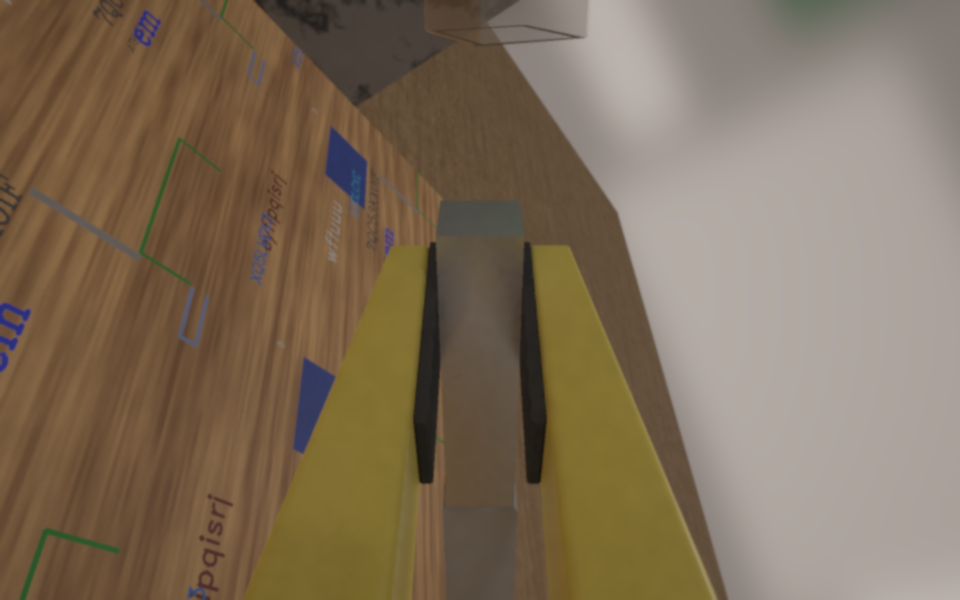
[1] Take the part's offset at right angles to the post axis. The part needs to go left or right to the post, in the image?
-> Left
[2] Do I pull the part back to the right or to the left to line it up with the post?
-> left
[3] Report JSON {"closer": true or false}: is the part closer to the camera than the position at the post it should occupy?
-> {"closer": false}
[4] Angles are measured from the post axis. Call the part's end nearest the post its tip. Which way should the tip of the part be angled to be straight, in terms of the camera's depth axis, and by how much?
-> Away from the camera, 3.2°
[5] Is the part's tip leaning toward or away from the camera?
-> It's leaning toward the camera.
